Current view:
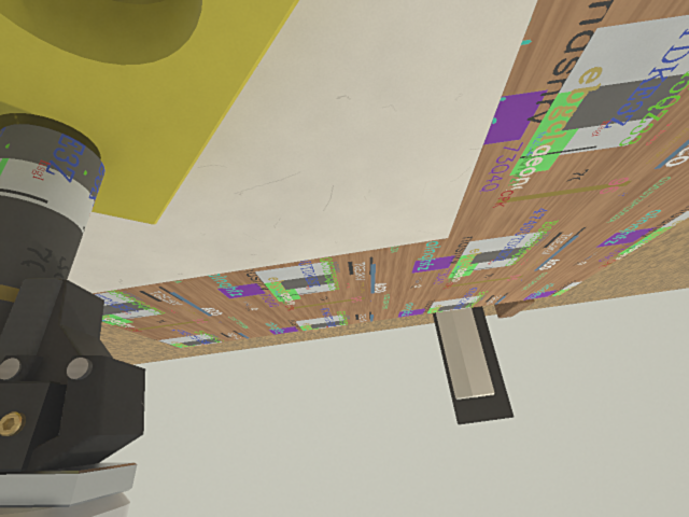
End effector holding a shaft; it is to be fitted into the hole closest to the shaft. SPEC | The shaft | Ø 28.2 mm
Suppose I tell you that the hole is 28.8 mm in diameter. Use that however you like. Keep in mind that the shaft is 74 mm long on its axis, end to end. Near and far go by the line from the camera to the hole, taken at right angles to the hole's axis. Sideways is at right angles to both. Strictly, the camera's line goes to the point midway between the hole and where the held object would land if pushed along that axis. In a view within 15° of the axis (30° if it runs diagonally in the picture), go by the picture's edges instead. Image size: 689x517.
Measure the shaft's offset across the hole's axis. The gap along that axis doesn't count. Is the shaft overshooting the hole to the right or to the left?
right
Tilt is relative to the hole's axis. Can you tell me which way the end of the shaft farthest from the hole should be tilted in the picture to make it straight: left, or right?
Right
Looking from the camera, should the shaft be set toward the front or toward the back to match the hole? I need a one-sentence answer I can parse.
It should be set toward the front.
